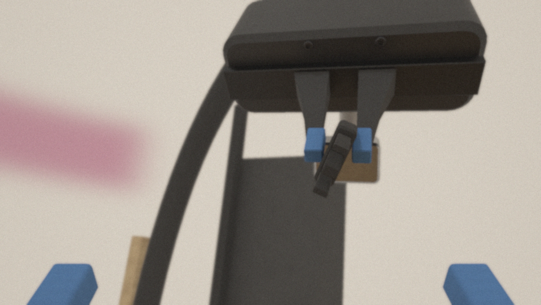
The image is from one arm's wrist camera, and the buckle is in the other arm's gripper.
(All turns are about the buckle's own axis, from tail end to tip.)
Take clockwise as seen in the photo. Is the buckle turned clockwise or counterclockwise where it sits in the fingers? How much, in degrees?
clockwise, 24°

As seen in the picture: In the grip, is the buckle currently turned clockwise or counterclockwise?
clockwise

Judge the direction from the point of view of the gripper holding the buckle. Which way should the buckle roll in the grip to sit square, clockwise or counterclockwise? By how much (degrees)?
clockwise, 24°
